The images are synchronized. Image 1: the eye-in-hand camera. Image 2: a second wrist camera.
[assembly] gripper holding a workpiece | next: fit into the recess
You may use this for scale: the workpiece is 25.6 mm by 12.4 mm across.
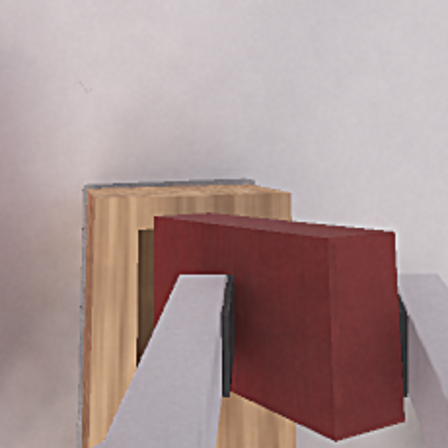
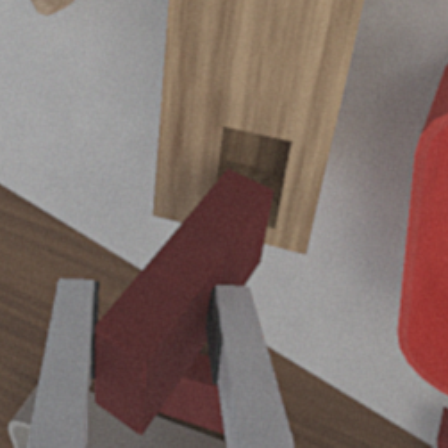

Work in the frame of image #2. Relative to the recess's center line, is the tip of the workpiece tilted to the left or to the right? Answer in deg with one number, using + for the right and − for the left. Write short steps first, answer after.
Tip at [246, 214]
50 mm back along its center line: [134, 361]
If it were straight, that would be at [207, 392]
The difference has a component of 78.6 px to the left
At about 5.05 px/mm, that's 78.6 / 5.05 = 15.6 mm
Its rear end leans asin(15.6 / 50) = 18° that way, so its tip points to the right
Answer: 18
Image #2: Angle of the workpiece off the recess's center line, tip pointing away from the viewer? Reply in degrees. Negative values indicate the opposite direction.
-2
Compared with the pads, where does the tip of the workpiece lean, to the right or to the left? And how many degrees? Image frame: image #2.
Right, 34°
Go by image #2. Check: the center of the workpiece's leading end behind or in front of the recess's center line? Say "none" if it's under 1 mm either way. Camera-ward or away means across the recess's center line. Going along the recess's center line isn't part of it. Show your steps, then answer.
Image #2: tip at [246, 214], recess at [250, 179]
Image #1: tip at [180, 280], recess at [178, 303]
Let g be the gap along the axis, d the offset away from image #2's camera, and s the offset to the right in image #2
s ≈ 0.9 mm
In image #2 it looks 8.7 mm out along the axis: 0.67 g + 0.74 d = 8.7
In image #1 it looks -3.1 mm out along the axis: 0.25 g - 0.74 d - 0.62 s = -3.1
Solving: g = 6.7 mm, d = 5.7 mm
Answer: Behind
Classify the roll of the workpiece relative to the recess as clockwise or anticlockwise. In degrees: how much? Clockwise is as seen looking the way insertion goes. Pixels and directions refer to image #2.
0°
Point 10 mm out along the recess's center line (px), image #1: [186, 313]
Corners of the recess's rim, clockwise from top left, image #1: [138, 229], [218, 226], [219, 376], [136, 384]
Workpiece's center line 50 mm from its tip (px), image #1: [341, 324]
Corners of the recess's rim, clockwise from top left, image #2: [223, 126], [292, 141], [275, 229], [212, 213]
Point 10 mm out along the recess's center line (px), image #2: [244, 206]
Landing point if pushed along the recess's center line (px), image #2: [250, 196]
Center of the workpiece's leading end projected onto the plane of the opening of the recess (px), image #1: [175, 274]
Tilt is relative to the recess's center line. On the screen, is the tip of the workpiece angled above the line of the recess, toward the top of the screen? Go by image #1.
No
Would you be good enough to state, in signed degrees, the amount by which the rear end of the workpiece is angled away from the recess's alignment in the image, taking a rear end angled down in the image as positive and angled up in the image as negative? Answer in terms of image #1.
-2°
